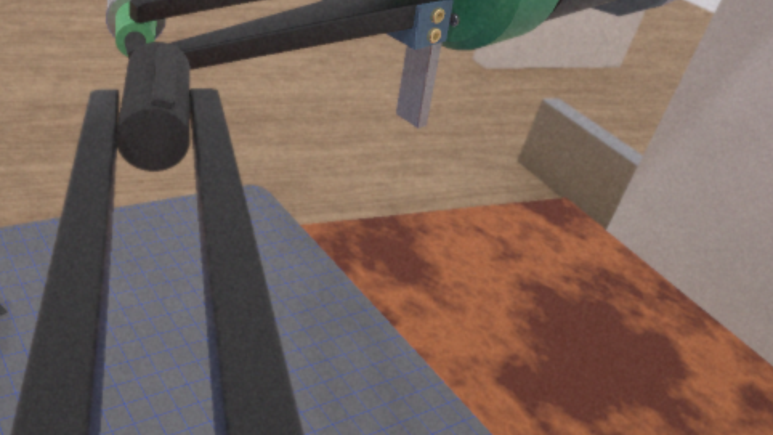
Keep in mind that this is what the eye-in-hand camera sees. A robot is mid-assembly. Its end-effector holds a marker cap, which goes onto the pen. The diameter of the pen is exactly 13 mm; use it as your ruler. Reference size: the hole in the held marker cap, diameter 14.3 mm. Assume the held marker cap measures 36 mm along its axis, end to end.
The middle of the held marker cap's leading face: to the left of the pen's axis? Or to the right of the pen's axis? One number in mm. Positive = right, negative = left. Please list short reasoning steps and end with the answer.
Leading end at (158, 69), pen at (134, 56)
Gap along the axis ≈ 14.0 mm
Pushed straight on, it lands at (158, 46)
Its miss has a component of 23.6 px right
Scale that way ≈ 3.48 px/mm
Offset = 23.6 / 3.48 = 6.8 mm
=> 6.8
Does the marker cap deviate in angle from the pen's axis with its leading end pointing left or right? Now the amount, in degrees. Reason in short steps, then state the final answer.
Leading end at (158, 69)
30 mm back along its center line: (154, 127)
If it were straight, that would be at (159, 129)
The difference has a component of 5.8 px left
At about 4.24 px/mm, that's 5.8 / 4.24 = 1.4 mm
Its rear end leans asin(1.4 / 30) = 3° that way, so its leading end points right
=> 3° right
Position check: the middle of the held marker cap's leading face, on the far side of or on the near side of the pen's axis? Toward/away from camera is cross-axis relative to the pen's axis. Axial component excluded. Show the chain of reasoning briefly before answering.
Leading end at (158, 69), pen at (134, 56)
Gap along the axis ≈ 14.0 mm
Pushed straight on, it lands at (158, 46)
Its miss has a component of 10.3 px to the near side
Scale that way ≈ 3.1 px/mm
Offset = 10.3 / 3.1 = 3.3 mm
=> near side
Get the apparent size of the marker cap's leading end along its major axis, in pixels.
63
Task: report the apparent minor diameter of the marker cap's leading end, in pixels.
55
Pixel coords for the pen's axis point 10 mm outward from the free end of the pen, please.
(133, 72)
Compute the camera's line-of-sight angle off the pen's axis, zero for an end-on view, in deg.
27
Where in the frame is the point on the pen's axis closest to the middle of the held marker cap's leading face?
(133, 79)
